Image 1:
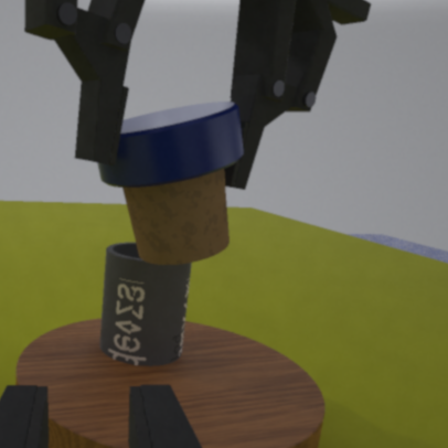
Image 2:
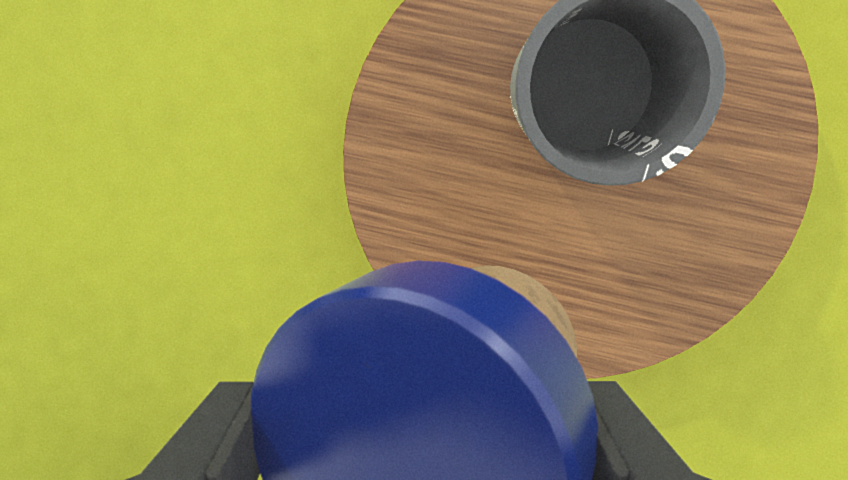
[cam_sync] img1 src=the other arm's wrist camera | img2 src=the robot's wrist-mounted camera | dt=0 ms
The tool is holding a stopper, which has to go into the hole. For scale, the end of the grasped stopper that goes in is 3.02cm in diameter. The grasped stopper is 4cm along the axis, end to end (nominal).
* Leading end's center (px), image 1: (183, 246)
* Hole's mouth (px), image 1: (149, 251)
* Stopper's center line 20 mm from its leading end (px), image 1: (173, 185)
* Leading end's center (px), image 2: (495, 343)
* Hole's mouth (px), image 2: (618, 85)
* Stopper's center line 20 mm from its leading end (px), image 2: (454, 391)
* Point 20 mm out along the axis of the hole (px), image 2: (646, 83)
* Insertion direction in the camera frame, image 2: [0.12, -0.25, 0.96]
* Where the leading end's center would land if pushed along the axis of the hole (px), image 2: (495, 316)
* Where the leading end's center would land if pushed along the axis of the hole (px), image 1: (179, 285)

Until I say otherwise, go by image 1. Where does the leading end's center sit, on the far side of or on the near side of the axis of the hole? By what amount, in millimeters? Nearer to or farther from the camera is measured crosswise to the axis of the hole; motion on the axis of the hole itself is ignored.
47.0 mm to the near side

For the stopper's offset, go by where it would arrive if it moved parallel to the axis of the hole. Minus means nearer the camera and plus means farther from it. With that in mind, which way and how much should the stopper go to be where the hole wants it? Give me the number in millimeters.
+47.0 mm

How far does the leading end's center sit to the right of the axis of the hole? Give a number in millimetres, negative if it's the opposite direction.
12.0

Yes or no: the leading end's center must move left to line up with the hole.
Yes

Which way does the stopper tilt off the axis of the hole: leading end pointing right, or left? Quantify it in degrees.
14.4 deg right

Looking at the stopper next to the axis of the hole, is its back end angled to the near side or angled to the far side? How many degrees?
9.1 deg to the near side

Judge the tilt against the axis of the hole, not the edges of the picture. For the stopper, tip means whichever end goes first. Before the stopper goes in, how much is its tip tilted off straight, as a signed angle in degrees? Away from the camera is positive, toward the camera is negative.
+9.1°

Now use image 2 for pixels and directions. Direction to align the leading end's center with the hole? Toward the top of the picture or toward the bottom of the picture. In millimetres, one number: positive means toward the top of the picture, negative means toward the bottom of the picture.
44.2

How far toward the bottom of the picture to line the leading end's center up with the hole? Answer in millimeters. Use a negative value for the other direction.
-44.2
